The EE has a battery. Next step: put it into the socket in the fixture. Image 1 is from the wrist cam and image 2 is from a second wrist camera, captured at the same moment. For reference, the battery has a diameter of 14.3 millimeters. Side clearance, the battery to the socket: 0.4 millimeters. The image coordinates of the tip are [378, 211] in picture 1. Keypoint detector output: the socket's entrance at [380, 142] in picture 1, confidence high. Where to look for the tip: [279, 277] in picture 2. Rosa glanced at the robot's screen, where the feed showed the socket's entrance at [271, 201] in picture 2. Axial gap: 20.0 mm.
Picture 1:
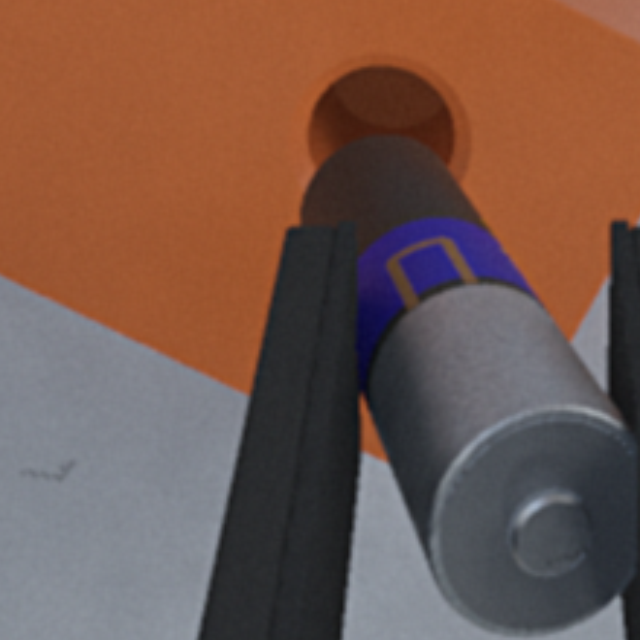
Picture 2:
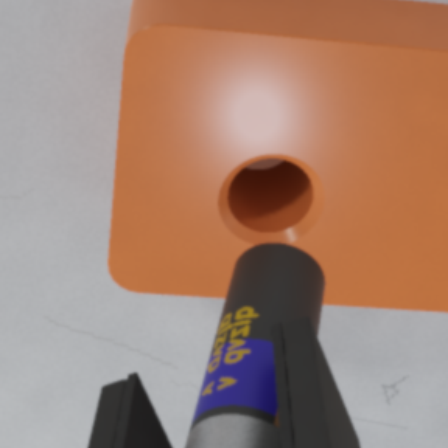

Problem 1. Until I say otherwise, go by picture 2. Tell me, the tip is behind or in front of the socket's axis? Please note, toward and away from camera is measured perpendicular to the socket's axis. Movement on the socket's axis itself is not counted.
behind
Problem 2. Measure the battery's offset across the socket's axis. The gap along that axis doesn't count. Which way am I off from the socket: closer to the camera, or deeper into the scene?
Deeper into the scene.
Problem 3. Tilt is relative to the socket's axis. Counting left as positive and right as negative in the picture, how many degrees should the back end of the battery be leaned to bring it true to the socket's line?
-15°
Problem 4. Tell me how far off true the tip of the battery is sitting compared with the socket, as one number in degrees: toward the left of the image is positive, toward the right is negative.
-15°
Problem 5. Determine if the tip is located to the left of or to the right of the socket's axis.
left
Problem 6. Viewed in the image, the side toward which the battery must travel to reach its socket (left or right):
Right
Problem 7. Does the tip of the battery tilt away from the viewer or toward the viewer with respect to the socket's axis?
toward
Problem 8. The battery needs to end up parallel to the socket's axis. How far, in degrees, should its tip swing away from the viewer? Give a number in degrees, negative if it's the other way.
4
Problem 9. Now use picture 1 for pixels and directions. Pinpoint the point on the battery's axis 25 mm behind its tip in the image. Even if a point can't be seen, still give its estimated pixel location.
[445, 336]
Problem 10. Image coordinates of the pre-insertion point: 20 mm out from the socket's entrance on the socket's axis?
[365, 223]
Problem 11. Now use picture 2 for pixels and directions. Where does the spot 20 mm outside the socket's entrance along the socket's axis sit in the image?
[284, 268]
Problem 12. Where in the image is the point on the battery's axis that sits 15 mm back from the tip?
[264, 349]
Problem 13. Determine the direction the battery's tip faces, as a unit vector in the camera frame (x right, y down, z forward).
[0.18, -0.50, 0.85]
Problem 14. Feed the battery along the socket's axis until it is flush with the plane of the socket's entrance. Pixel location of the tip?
[267, 208]
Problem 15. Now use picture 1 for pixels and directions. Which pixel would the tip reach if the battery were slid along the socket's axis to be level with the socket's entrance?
[391, 131]
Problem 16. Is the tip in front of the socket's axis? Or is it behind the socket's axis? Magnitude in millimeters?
1.3 mm in front
